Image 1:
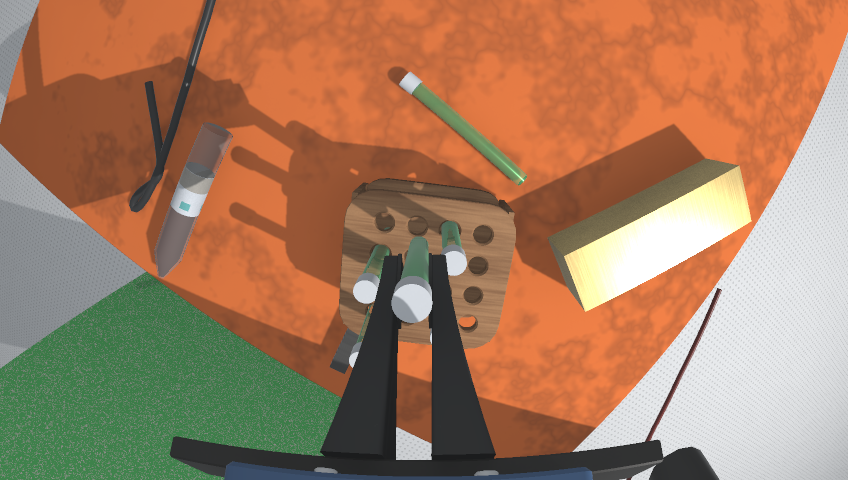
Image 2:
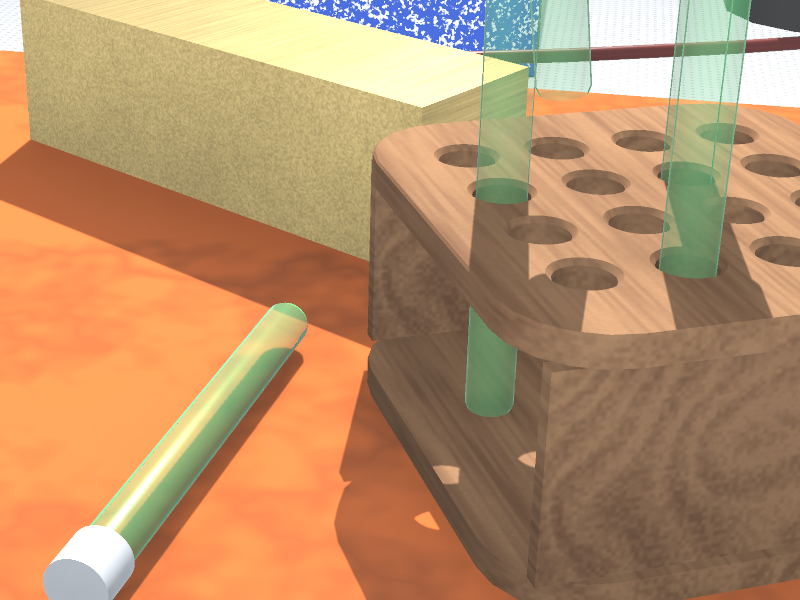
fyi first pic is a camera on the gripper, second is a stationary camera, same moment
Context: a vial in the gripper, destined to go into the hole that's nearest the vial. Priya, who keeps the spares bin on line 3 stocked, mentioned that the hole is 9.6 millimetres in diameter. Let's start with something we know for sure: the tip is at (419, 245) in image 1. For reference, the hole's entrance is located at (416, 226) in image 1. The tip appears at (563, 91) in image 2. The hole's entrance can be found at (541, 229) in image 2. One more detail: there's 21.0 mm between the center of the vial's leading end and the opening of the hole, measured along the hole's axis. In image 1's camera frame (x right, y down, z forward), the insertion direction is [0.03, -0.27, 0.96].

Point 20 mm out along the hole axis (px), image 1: (414, 237)
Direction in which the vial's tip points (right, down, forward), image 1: [0.01, -0.15, 0.99]
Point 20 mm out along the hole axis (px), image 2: (550, 104)
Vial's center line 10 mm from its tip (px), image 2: (560, 27)
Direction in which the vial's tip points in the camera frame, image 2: [0.09, 0.88, 0.46]
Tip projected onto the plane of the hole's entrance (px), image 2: (553, 222)
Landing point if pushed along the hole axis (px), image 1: (420, 233)
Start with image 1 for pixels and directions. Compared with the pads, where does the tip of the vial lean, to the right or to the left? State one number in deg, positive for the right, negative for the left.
-1
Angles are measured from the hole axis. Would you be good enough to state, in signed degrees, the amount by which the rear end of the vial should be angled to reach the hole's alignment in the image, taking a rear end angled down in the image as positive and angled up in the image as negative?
+7°
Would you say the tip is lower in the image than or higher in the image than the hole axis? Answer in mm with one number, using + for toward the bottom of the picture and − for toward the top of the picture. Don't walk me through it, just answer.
+3.4
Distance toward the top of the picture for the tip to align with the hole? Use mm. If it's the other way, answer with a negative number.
+3.4
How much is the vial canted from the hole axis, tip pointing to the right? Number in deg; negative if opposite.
-1
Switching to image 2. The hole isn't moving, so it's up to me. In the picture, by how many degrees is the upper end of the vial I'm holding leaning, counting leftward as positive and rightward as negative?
7°
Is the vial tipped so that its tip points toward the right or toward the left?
Its tip points toward the right.
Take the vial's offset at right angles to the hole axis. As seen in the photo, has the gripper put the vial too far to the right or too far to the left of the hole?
It has put it too far to the right.
